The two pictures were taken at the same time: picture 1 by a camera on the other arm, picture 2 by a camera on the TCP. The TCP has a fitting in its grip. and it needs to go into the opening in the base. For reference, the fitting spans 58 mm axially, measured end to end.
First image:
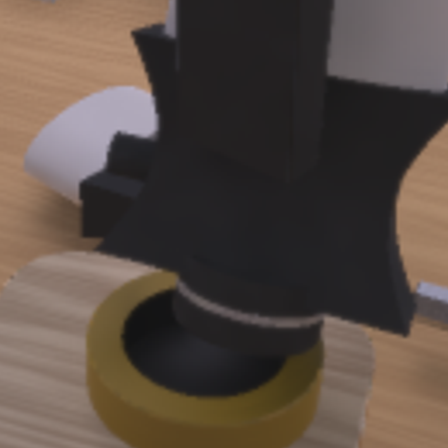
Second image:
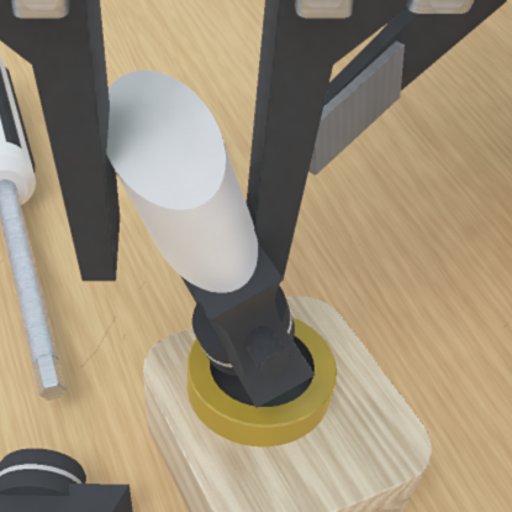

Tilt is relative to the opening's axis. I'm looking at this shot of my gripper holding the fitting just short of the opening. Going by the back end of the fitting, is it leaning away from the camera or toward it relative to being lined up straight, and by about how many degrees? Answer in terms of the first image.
Away from the camera, 19°
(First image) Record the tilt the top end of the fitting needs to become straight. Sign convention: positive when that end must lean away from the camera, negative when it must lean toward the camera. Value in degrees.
-19°
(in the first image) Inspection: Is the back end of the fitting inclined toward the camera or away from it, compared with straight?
The back end is inclined 19° away from the camera.
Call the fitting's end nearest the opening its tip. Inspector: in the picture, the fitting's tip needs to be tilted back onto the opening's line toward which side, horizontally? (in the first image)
Right
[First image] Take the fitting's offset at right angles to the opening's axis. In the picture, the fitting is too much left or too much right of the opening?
Too much right
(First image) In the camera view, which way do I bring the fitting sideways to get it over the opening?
To the left
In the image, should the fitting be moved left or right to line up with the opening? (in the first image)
Left
